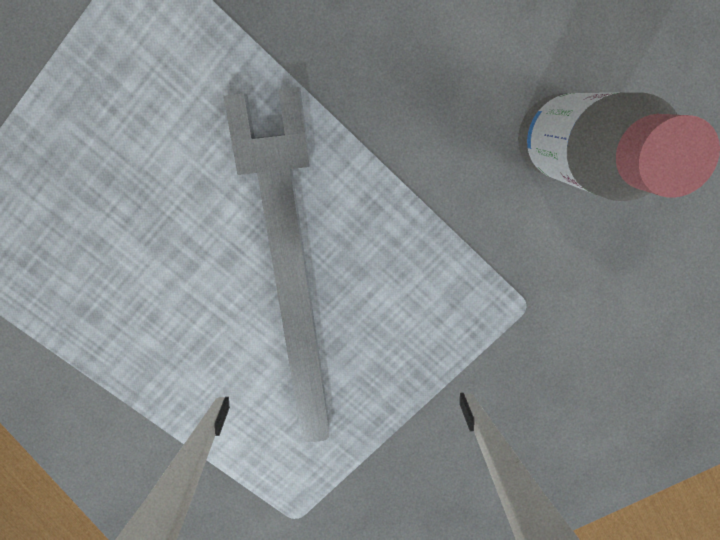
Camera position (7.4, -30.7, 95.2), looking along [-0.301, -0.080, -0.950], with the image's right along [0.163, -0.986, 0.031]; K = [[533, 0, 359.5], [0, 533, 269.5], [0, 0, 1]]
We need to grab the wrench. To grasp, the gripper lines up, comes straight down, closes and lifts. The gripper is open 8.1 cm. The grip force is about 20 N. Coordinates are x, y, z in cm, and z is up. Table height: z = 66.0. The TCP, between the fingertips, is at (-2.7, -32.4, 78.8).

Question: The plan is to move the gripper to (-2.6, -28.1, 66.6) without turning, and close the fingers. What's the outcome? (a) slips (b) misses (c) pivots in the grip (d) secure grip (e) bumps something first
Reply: d

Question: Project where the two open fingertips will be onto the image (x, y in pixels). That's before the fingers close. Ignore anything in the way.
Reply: (195, 272) and (340, 270)

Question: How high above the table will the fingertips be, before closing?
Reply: 0.6 cm
